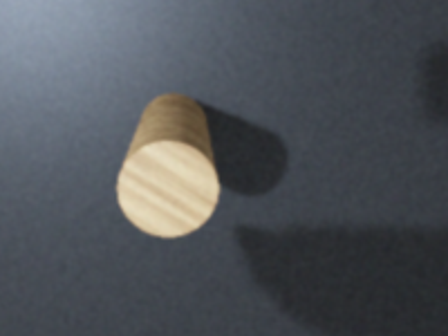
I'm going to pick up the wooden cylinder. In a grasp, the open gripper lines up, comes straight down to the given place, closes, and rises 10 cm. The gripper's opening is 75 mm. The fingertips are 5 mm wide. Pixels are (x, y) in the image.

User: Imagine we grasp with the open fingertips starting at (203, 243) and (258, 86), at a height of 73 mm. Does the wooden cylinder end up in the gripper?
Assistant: No.
